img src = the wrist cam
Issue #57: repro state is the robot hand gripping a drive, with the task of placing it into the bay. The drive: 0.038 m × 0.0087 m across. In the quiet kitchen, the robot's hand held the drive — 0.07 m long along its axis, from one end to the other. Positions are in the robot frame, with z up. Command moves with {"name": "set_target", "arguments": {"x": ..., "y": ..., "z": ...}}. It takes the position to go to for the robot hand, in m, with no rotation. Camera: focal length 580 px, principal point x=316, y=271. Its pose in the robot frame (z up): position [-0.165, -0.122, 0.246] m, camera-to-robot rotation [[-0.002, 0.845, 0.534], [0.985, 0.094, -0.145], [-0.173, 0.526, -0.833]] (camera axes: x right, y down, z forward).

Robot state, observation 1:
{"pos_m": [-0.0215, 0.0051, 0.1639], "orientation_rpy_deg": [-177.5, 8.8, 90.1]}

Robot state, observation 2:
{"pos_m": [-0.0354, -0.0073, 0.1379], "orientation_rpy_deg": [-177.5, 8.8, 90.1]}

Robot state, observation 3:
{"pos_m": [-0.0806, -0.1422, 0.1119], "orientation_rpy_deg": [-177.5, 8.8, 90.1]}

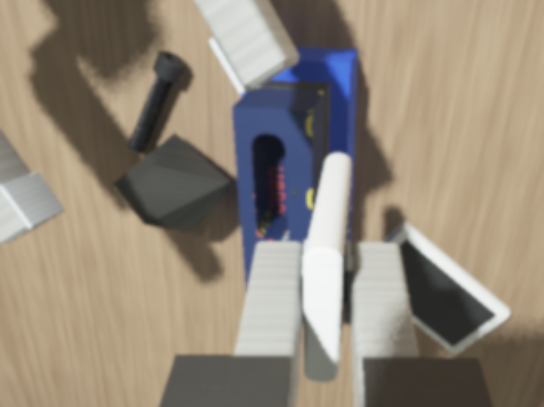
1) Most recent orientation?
[-177.5, 8.8, 90.1]
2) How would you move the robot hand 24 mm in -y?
{"name": "set_target", "arguments": {"x": -0.0806, "y": -0.1662, "z": 0.1119}}
